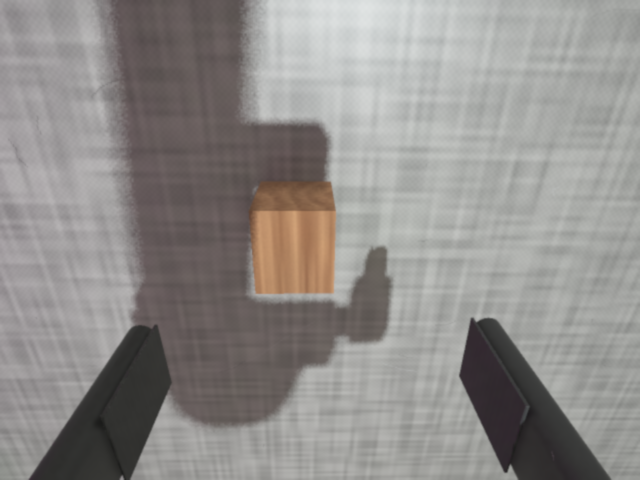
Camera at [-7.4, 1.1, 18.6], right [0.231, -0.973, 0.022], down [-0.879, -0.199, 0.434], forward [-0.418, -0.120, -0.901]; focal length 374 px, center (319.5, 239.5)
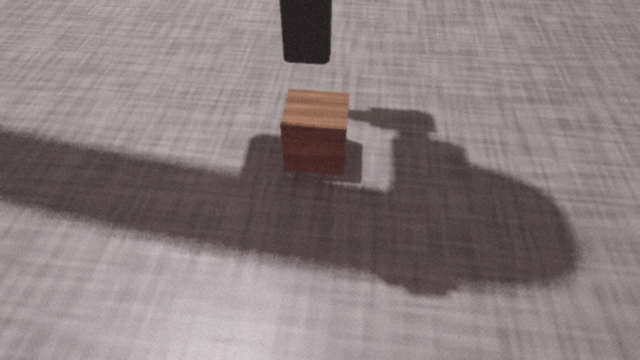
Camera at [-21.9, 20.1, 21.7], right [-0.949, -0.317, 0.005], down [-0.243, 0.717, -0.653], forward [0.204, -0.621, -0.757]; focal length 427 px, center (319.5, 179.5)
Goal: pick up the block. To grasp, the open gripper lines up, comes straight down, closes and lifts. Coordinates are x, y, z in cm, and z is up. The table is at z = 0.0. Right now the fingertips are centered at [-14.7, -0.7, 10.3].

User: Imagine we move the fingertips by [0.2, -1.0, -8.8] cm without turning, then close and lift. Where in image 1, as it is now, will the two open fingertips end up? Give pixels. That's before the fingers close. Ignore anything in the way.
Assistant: [248, 229] and [420, 226]

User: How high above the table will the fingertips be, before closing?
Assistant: 1.5 cm

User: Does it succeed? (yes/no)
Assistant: yes
